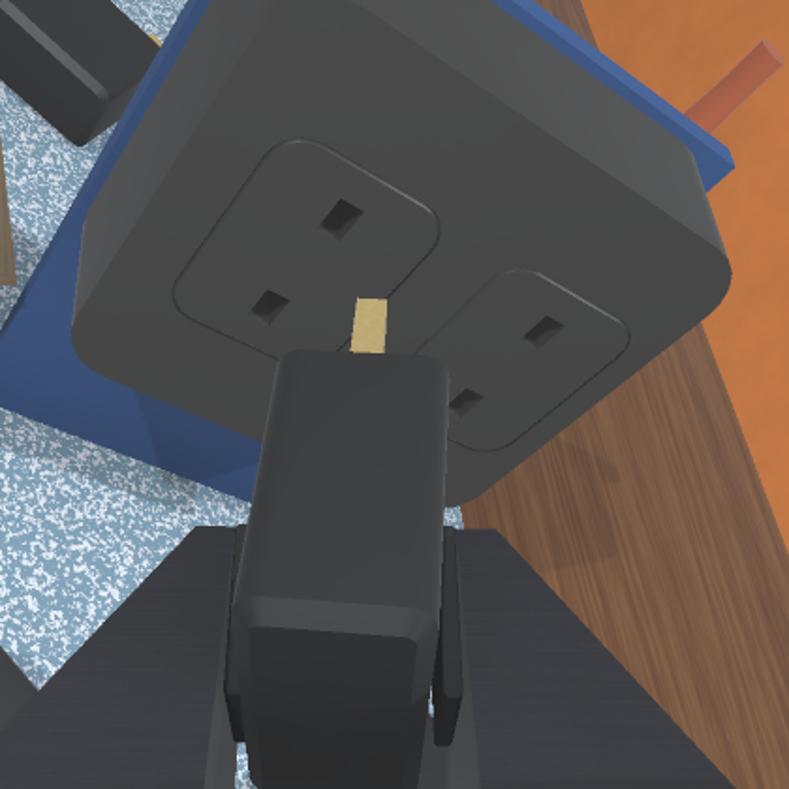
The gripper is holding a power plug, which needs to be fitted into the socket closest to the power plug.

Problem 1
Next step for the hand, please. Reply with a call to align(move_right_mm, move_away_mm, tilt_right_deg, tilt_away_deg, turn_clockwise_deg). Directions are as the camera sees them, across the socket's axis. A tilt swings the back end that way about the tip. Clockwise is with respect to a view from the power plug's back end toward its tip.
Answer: align(-9.3, 12.3, 7, 6, 35)
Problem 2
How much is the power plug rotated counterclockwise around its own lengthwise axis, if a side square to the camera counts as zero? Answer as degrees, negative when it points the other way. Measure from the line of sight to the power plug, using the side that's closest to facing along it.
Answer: 3
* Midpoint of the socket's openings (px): (302,266)
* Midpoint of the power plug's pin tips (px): (369,380)
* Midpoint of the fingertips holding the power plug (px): (344,555)
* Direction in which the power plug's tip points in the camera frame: [0.11, -0.80, 0.59]
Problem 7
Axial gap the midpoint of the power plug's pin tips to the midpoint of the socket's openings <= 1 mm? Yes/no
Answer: No
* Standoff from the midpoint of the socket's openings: 39.5 mm
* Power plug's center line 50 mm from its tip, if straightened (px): (393,690)
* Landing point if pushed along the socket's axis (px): (354,200)
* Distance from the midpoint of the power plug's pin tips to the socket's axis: 15.4 mm
